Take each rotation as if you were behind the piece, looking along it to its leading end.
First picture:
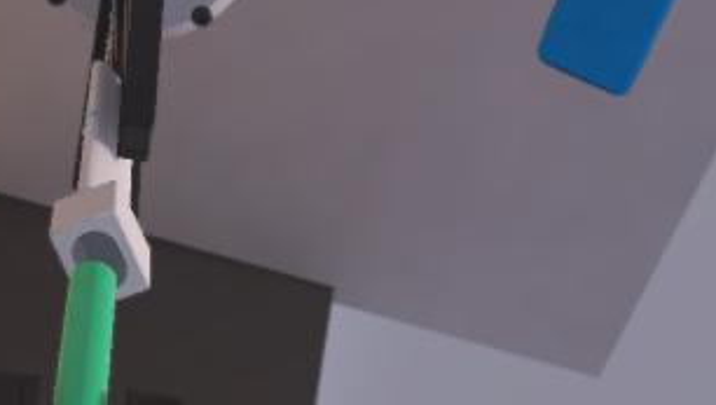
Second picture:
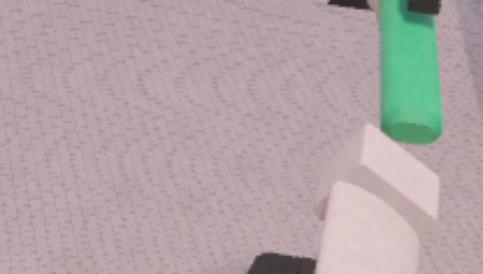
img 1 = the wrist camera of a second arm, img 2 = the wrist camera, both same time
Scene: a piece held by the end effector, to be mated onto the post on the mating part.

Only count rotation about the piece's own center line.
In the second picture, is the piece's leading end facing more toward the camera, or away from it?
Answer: Away
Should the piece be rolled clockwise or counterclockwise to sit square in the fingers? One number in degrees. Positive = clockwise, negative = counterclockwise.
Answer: -31
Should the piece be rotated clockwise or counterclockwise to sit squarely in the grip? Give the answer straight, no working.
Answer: Counterclockwise
